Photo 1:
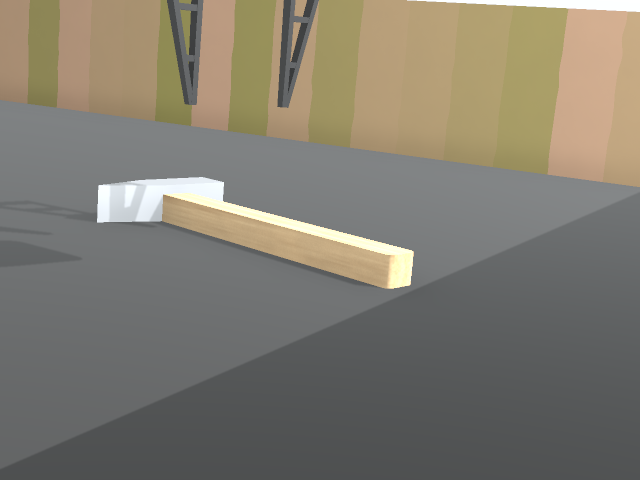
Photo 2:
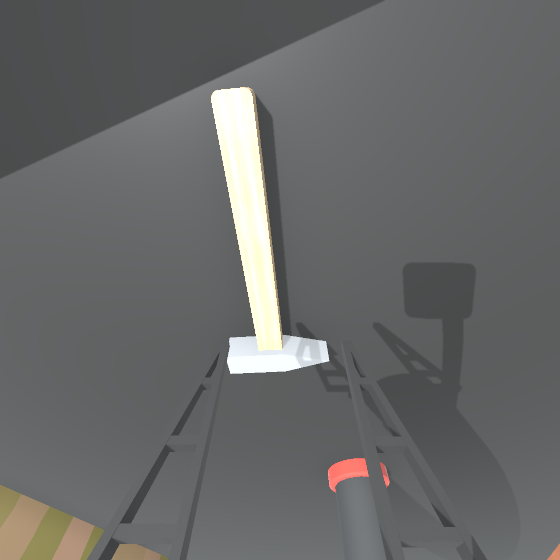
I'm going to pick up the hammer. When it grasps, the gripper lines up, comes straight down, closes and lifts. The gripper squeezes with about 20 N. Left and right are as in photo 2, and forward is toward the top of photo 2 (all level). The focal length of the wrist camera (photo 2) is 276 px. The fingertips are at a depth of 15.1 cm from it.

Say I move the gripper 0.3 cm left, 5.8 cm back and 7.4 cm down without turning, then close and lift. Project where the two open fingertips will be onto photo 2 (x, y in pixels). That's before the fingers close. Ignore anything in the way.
(246, 324) and (315, 324)

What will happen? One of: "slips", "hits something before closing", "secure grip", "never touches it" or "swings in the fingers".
secure grip

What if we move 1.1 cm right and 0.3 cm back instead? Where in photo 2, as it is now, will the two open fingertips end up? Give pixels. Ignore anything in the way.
(249, 347) and (359, 347)

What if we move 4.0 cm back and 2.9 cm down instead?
(241, 350) and (327, 350)

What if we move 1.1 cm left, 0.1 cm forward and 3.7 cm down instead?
(222, 299) and (315, 299)

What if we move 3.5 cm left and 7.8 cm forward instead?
(119, 203) and (276, 202)
